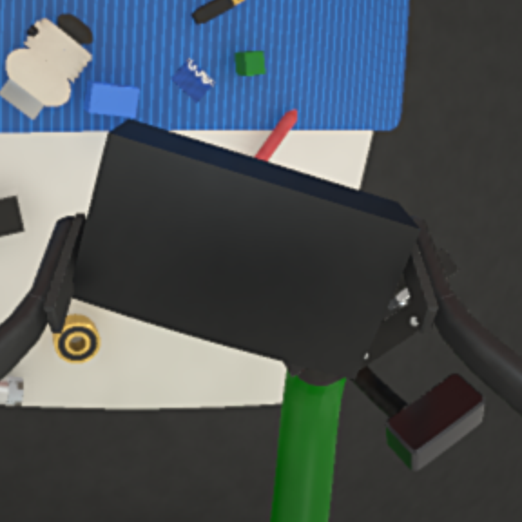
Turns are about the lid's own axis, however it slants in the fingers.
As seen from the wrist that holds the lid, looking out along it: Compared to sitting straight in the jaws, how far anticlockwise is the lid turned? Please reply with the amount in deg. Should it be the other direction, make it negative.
-17
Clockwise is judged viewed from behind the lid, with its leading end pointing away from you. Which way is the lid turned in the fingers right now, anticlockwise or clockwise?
Clockwise
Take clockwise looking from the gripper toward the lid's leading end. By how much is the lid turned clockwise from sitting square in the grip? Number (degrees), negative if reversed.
+17
